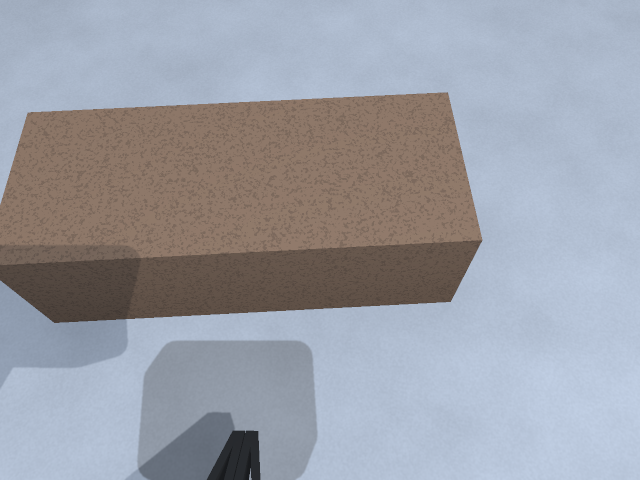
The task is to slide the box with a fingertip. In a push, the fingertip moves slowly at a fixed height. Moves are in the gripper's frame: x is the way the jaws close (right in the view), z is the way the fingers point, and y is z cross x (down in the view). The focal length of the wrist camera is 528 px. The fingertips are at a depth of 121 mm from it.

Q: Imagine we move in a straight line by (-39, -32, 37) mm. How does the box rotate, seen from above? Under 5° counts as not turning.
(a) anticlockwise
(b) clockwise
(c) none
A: b
